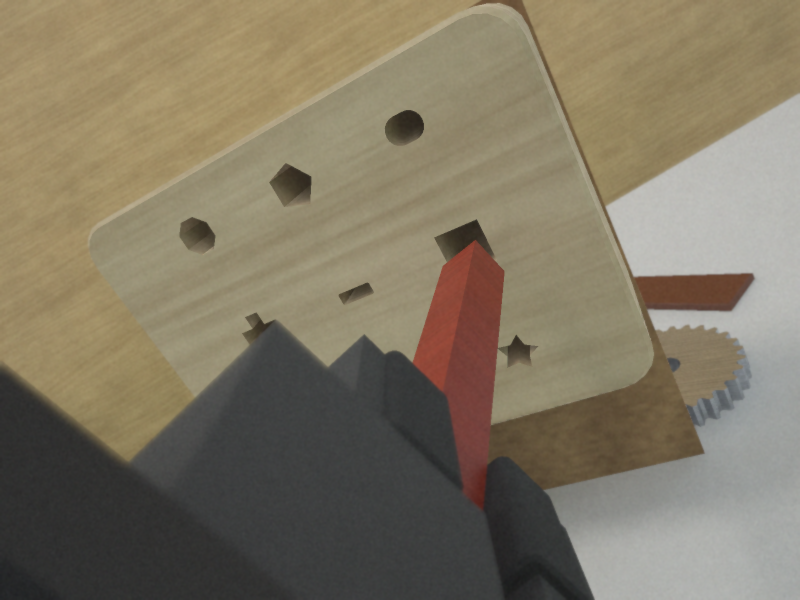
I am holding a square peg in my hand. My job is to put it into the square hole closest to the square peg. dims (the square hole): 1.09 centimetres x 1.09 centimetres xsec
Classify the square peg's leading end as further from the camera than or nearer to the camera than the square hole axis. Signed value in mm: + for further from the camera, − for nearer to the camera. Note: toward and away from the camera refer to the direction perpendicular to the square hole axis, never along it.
0.6
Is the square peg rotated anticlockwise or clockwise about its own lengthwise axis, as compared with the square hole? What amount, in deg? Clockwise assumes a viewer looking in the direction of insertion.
Anticlockwise, 16.2°
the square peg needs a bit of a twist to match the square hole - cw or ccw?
cw
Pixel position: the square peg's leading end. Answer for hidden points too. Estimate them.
(473,267)
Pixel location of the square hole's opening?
(465,248)
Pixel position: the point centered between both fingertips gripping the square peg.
(440,457)
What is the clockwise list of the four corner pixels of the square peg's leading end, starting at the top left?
(446,265), (475,242), (501,269), (471,291)
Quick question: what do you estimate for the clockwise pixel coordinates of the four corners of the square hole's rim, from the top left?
(433,237), (476,219), (497,260), (454,276)
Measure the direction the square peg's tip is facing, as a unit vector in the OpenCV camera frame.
[0.19, -0.46, 0.86]
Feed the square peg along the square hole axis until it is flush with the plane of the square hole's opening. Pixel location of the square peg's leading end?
(476,254)
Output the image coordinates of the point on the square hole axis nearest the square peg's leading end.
(461,262)
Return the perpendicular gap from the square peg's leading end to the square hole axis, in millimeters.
2.9 mm
